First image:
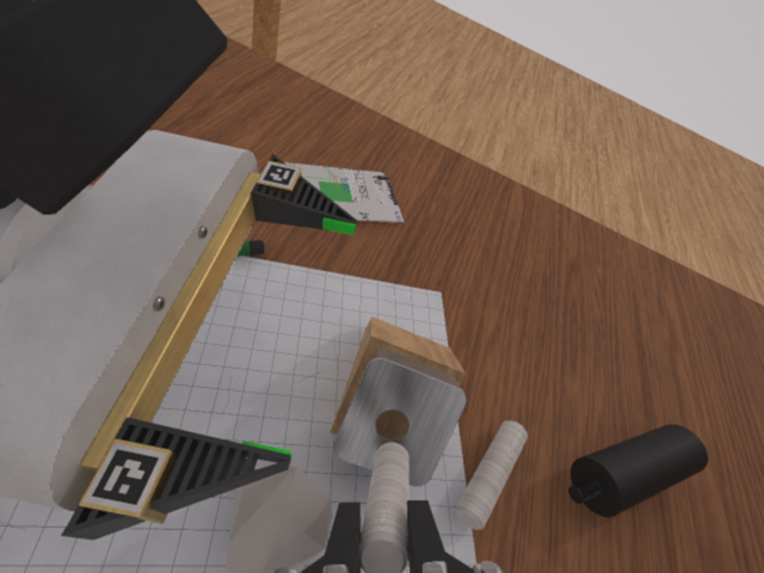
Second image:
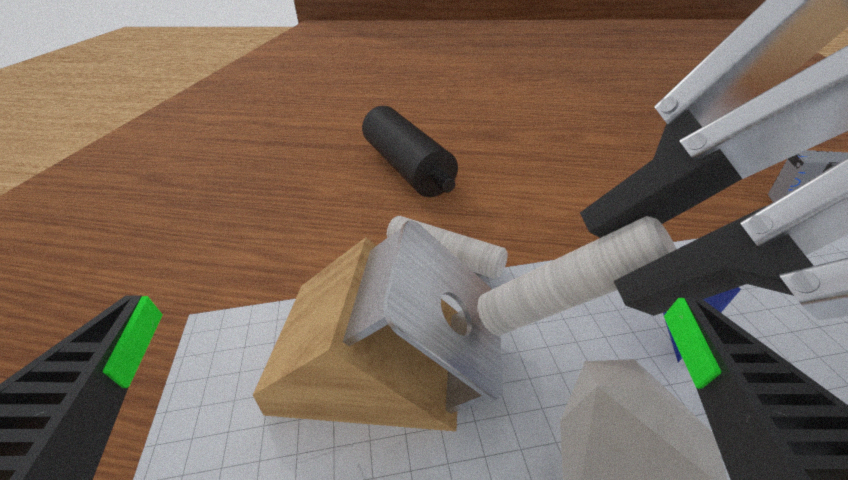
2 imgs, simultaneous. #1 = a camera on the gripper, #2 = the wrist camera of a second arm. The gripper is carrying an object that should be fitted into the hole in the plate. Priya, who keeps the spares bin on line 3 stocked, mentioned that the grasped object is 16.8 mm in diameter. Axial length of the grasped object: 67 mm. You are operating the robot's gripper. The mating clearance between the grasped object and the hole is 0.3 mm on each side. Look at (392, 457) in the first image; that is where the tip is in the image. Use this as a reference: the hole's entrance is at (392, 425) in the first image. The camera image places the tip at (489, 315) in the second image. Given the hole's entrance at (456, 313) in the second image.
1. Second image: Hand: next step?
Swing the object's back end 2.6 degrees up in the image and 6.4 degrees away from the camera, pivoting on its tip. Shift the object 6 mm up in the image and 13 mm toward the camera. Then push it straight in.
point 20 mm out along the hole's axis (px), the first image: (394, 447)
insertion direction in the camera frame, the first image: [-0.01, -0.15, 0.99]
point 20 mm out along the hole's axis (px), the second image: (500, 290)
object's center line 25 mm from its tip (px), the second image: (544, 291)
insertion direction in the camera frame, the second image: [-0.71, 0.49, 0.50]
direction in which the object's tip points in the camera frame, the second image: [-0.67, 0.44, 0.60]
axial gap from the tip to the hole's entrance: 5 mm
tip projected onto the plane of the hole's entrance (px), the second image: (479, 320)
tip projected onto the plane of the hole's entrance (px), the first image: (391, 451)
